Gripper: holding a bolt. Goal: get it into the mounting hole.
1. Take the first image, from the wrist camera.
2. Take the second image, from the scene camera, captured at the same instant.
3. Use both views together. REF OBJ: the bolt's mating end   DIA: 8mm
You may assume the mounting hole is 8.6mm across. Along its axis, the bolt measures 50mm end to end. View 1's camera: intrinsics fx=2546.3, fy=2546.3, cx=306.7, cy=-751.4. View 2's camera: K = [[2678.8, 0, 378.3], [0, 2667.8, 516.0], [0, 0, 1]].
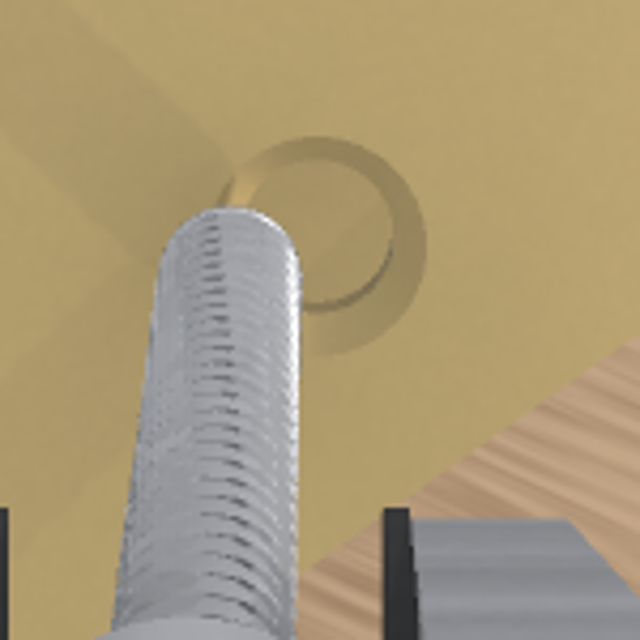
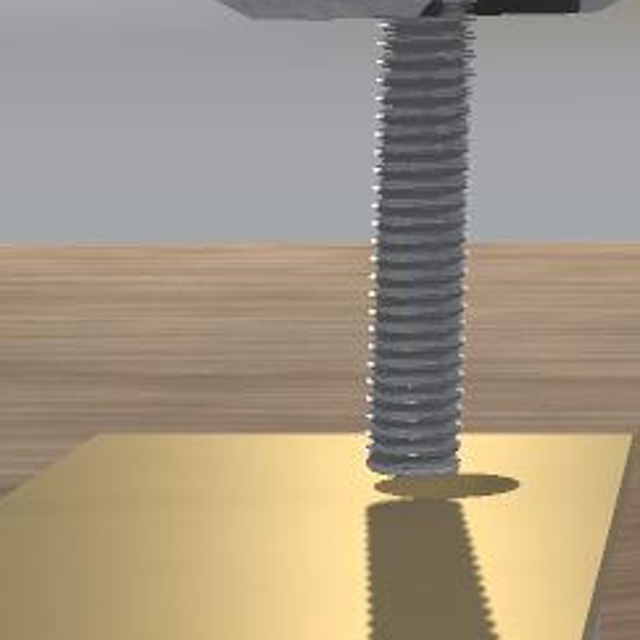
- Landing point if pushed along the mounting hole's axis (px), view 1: (231, 256)
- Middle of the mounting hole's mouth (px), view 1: (317, 246)
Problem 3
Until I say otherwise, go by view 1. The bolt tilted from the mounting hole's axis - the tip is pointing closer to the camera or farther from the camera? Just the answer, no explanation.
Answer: Closer
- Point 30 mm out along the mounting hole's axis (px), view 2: (440, 121)
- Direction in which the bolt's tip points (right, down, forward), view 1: [0.01, -0.08, 1.00]
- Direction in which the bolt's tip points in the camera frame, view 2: [-0.03, 0.97, 0.24]
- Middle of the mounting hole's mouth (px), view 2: (447, 485)
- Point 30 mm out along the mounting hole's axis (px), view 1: (319, 515)
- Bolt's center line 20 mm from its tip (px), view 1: (214, 475)
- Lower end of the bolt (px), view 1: (230, 271)
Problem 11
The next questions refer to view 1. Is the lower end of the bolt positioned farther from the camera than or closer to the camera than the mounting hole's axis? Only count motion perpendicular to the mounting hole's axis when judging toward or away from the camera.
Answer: Farther
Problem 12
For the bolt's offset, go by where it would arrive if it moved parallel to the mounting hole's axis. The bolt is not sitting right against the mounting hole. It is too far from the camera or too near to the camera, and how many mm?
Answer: Too far from the camera, by 0.7 mm.
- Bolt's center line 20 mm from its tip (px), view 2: (421, 224)
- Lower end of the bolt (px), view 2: (412, 468)
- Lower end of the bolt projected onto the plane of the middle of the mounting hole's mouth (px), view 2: (413, 494)
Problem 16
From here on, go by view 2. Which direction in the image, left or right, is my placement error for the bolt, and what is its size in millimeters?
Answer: Left, 2.8 mm
